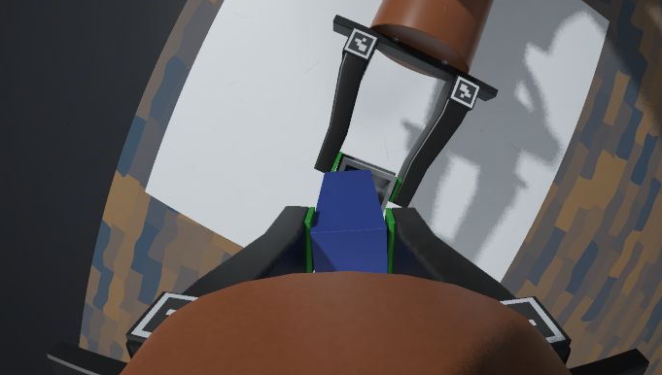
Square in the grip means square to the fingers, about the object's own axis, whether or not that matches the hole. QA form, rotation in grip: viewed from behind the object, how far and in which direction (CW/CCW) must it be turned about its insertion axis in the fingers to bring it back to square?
4° CW
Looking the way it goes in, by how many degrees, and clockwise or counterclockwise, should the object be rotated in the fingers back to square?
It should be rotated 4° clockwise back to square.
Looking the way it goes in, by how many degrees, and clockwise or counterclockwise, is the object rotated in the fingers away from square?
It's rotated 4° counterclockwise away from square.
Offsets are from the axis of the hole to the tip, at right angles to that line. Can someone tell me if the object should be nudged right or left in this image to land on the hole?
It should be nudged right.
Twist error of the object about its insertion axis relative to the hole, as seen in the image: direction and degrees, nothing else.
counterclockwise 24°
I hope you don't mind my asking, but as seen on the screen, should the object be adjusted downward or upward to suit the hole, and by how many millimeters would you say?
Downward, 1.8 mm
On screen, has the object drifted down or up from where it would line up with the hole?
Up
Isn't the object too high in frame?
Yes
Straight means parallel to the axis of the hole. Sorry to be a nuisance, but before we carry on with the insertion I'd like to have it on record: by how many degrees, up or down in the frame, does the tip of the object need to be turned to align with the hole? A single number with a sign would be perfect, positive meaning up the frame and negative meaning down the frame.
-8°
